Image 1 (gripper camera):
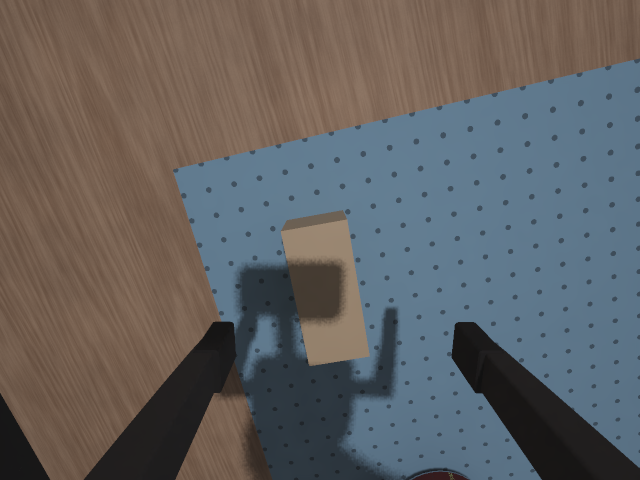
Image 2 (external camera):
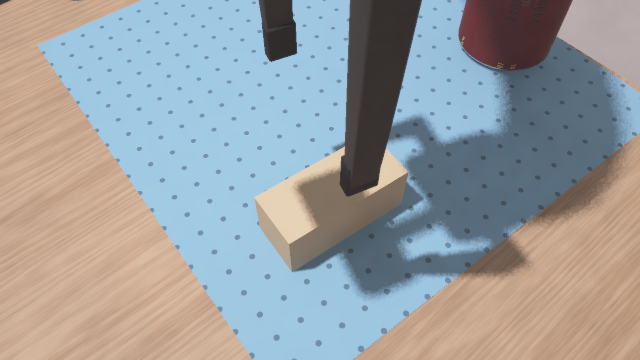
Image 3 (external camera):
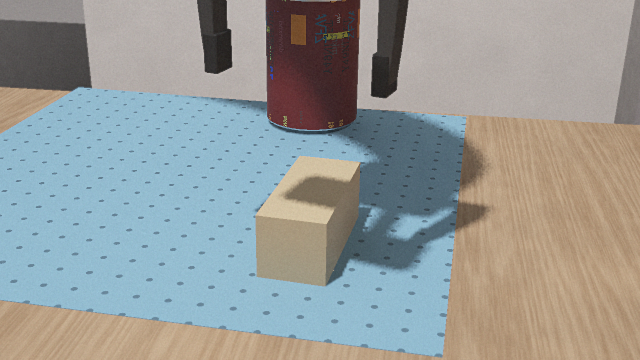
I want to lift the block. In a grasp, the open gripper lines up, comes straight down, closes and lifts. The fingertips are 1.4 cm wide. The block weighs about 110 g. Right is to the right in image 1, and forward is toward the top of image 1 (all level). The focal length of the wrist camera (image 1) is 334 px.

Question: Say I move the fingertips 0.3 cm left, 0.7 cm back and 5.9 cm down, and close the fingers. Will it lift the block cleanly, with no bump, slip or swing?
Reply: No

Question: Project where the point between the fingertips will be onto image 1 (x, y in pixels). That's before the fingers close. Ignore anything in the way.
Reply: [331, 297]

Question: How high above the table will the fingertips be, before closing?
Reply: 3.9 cm
